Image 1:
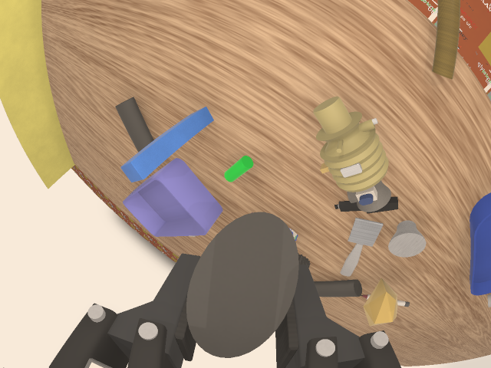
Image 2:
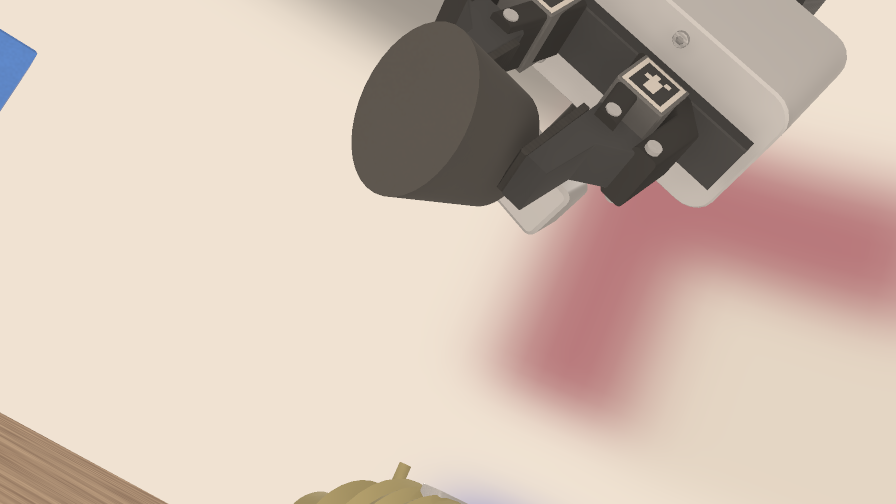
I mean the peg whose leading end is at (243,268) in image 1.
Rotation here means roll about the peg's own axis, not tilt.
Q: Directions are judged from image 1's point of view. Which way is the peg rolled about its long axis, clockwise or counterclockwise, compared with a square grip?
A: clockwise
